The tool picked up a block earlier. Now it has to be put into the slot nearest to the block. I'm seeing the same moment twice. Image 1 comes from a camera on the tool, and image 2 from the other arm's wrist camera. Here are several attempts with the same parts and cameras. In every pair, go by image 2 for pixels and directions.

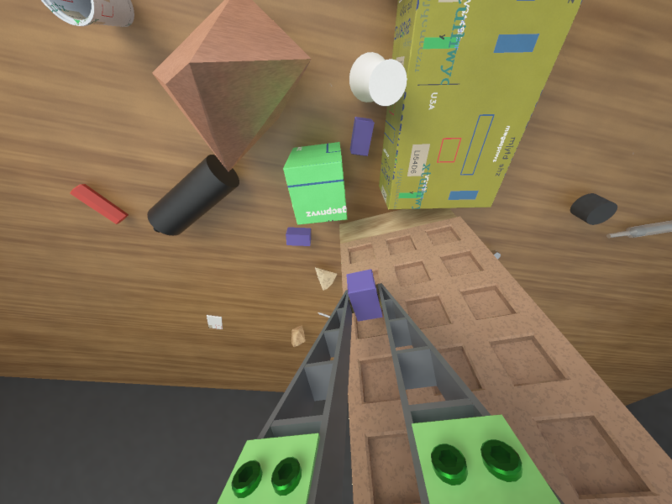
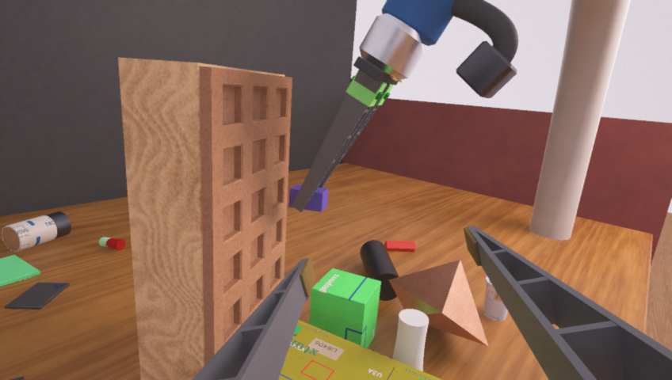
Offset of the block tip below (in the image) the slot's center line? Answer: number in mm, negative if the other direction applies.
0
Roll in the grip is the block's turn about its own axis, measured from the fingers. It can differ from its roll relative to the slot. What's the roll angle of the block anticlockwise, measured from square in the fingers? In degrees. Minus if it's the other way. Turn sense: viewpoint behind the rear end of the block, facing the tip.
0
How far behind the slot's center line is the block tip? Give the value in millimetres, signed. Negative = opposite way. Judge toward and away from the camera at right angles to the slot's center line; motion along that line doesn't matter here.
0

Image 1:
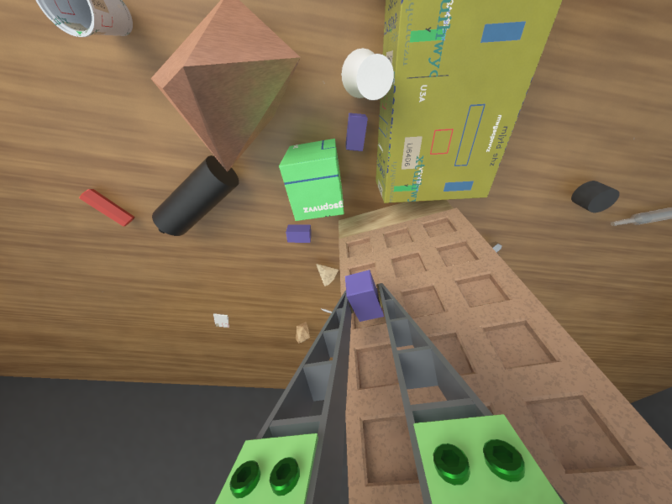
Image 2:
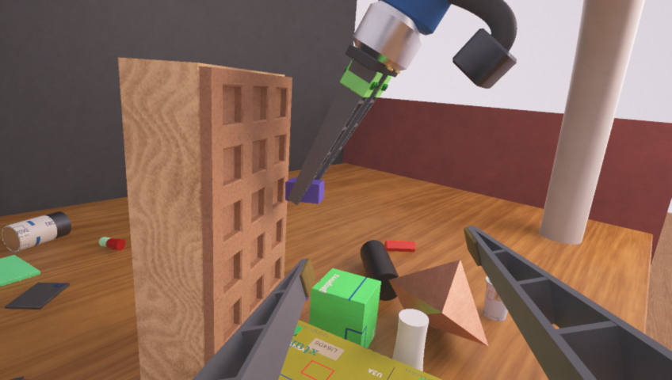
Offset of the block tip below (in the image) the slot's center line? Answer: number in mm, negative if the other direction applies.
-5
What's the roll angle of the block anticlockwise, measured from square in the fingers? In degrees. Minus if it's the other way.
0
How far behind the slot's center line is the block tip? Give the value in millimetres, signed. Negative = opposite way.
-4
